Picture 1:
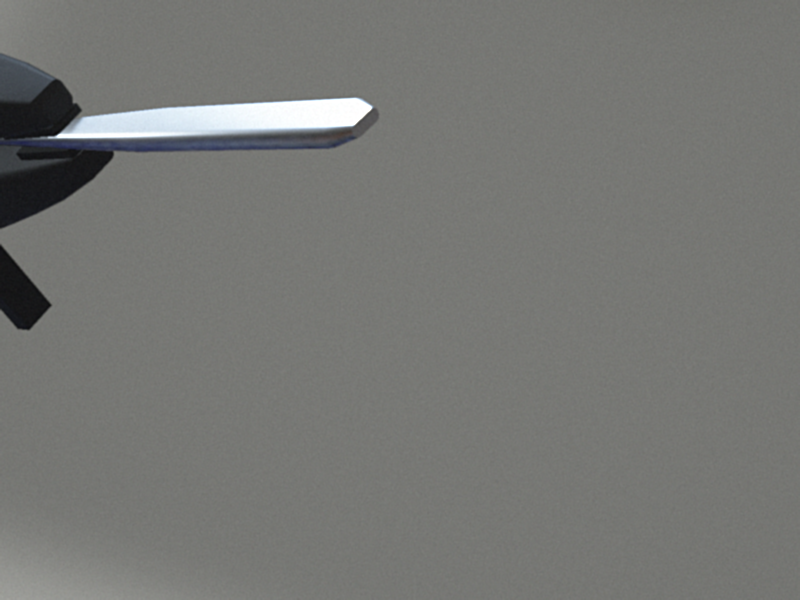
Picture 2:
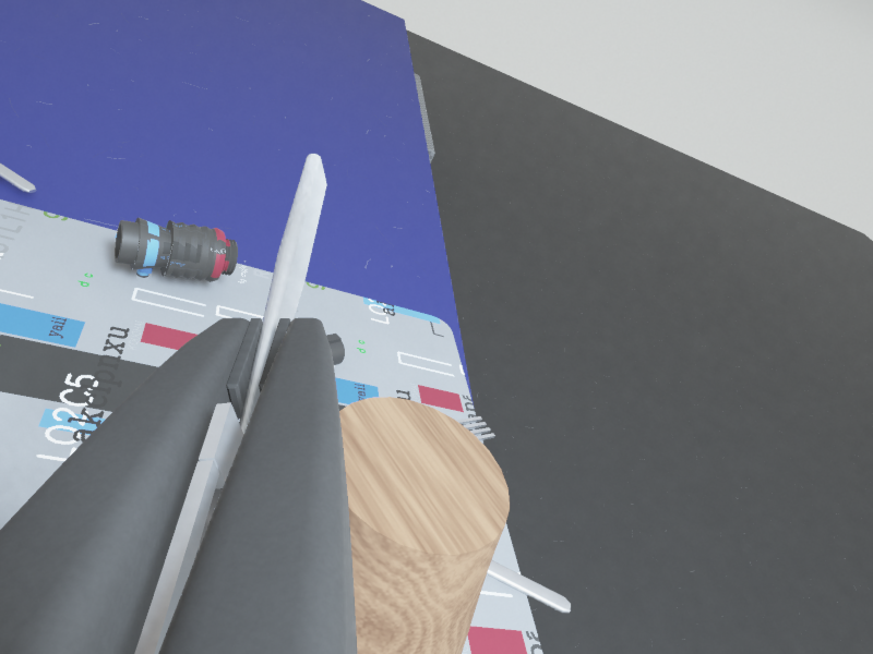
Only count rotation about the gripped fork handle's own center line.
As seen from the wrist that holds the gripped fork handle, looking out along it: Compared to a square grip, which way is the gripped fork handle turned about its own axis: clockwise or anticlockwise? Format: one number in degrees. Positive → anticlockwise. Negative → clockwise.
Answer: 6.9
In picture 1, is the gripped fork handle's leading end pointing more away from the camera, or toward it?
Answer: toward
